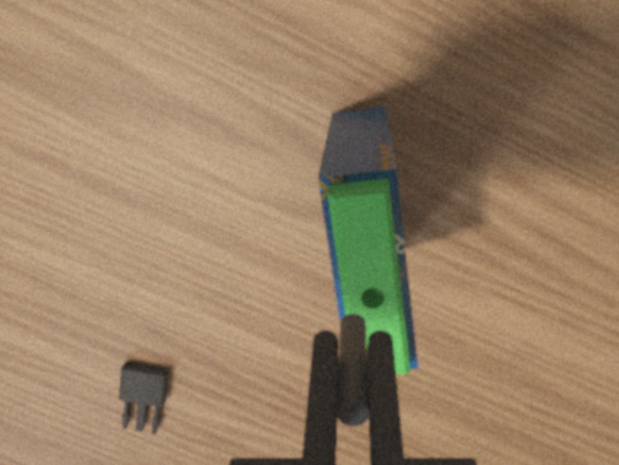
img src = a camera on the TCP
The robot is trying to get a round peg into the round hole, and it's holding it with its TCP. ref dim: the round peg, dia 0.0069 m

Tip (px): (353, 324)
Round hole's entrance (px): (372, 298)
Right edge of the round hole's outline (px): (384, 298)
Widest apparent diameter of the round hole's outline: 23 px
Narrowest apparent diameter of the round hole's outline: 21 px
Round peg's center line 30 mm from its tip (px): (353, 408)
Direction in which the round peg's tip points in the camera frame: [0.00, -0.40, 0.92]
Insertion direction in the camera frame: [0.01, -0.32, 0.95]
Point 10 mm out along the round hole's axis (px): (373, 315)
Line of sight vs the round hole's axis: 29 deg
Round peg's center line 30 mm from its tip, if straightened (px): (351, 398)
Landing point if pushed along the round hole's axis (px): (354, 273)
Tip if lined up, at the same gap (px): (374, 352)
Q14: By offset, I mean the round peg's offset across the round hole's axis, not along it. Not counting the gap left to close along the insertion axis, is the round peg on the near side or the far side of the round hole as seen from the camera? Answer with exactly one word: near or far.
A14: near
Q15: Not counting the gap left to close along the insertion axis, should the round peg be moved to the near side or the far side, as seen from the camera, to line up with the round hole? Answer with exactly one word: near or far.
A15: far
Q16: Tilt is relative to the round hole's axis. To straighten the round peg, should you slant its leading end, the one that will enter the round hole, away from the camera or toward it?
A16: away
